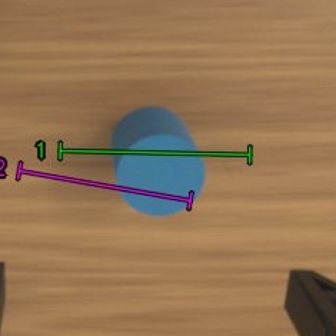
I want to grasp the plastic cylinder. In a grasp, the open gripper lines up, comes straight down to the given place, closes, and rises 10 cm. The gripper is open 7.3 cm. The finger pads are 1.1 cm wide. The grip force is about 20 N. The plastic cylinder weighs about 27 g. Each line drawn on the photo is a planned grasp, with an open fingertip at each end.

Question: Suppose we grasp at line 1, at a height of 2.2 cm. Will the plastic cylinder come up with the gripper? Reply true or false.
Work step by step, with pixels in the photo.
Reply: Open fingertips: [60, 150] and [249, 154]
Way in: clear.
The fingers overlap it by 1.3 cm from their tips.
Width at the pads: 3.2 cm
Once gripped, the pads press on it head-on.
Weight: about 27 g
Center of mass: [155, 159], 0.4 cm horizontally from the middle of where it's gripped
The pads can hold that.
Answer: true
